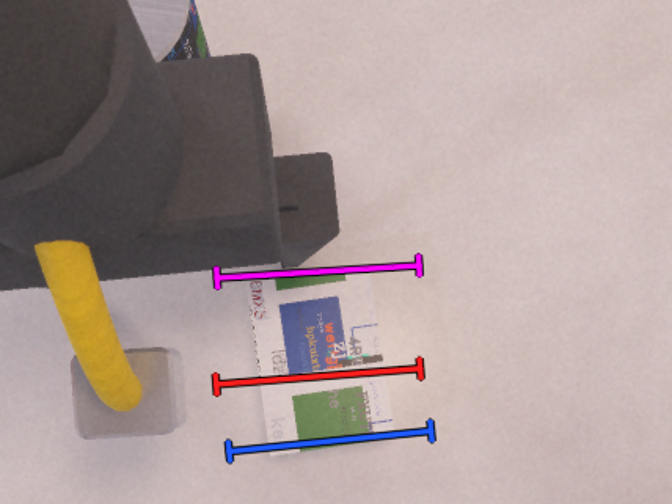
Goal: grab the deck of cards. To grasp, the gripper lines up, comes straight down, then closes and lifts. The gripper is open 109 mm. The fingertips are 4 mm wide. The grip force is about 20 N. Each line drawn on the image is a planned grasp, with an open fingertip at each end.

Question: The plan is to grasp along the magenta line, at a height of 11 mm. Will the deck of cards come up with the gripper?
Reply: No.
